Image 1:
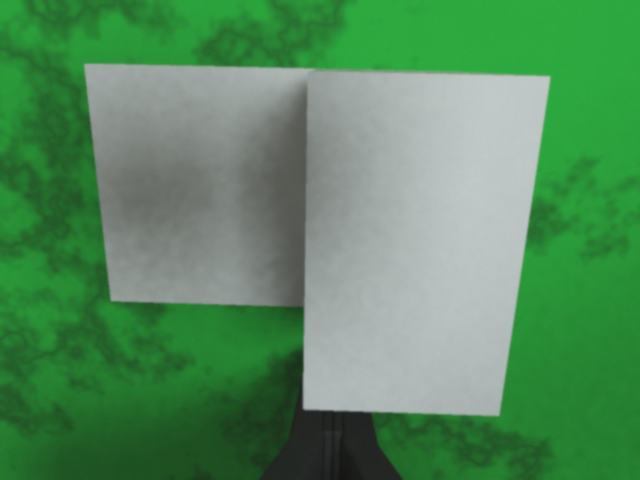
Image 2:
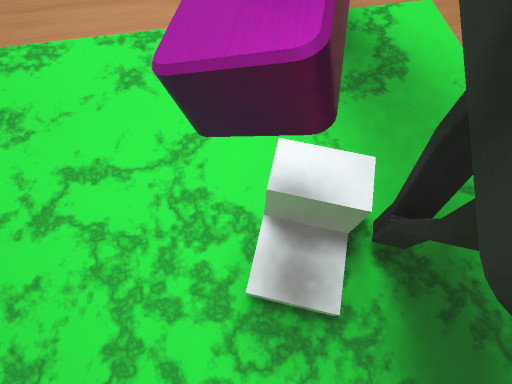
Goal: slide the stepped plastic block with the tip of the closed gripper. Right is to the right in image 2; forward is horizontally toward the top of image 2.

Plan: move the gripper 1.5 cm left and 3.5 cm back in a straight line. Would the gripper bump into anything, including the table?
No
